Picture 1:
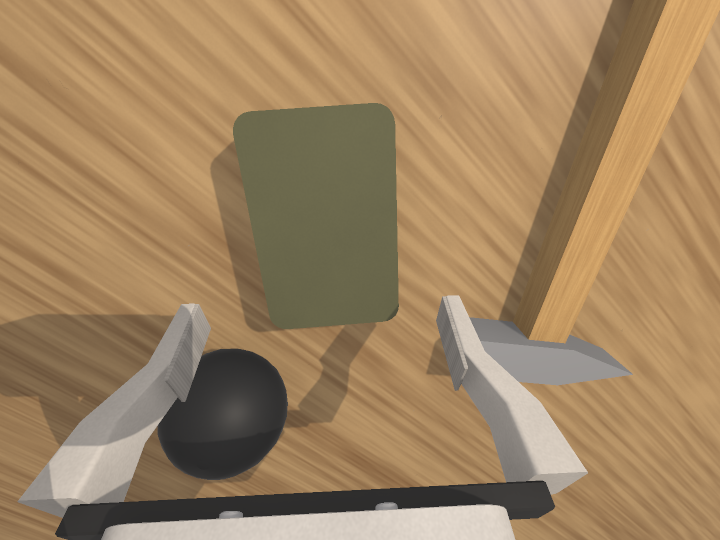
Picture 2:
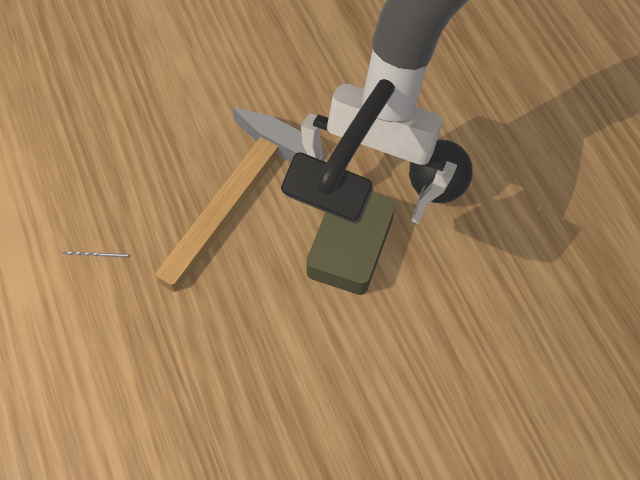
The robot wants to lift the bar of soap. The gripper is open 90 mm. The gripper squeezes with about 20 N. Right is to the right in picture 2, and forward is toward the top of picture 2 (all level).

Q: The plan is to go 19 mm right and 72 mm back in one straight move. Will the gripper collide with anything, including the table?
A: No.
